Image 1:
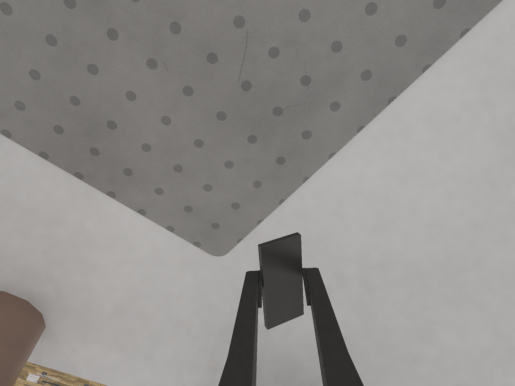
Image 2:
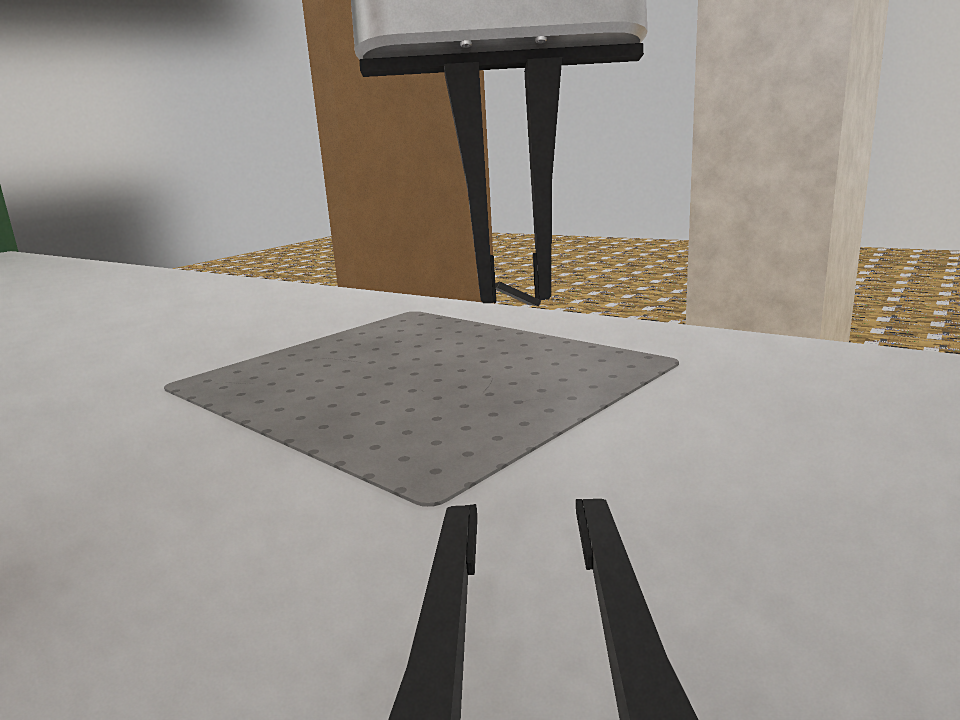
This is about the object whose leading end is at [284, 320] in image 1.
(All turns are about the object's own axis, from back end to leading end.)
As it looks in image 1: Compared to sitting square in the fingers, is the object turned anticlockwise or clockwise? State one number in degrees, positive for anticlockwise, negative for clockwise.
28
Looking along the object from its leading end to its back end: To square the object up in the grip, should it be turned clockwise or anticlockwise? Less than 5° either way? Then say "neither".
Anticlockwise
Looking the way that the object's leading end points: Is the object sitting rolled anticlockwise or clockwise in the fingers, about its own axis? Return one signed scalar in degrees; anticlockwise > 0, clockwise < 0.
28
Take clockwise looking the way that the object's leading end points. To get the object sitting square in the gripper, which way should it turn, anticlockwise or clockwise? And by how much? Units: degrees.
28° clockwise
